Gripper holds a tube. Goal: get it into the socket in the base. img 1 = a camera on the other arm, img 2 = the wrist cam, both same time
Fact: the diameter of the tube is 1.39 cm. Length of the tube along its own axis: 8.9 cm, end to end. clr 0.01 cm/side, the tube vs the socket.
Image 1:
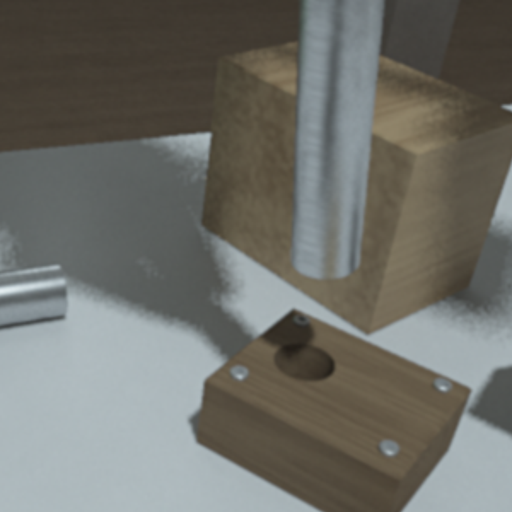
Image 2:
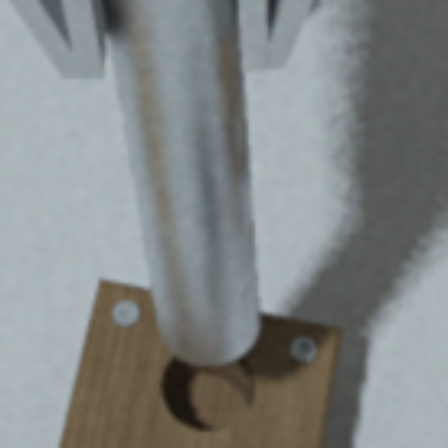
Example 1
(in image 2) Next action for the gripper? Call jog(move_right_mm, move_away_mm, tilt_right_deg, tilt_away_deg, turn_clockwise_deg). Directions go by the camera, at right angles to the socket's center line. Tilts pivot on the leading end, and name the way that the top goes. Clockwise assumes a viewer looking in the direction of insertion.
jog(1.2, 0.1, 7, -5, 0)

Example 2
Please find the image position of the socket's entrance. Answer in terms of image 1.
(304, 362)

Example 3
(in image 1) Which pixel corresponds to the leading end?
(325, 259)

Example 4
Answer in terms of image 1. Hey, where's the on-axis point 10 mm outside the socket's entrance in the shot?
(312, 325)

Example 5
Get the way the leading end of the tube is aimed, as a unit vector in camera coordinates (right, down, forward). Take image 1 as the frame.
[0.06, 0.72, 0.69]

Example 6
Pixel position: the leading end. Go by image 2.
(209, 319)

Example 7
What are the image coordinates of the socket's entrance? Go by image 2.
(208, 386)

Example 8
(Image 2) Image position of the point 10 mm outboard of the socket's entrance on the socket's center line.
(211, 363)

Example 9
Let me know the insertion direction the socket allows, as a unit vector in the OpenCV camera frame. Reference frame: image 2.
[-0.07, 0.44, 0.90]

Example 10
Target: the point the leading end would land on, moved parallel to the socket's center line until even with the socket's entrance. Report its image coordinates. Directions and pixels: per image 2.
(200, 386)

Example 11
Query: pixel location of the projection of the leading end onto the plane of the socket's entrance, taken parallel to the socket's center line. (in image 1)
(302, 364)
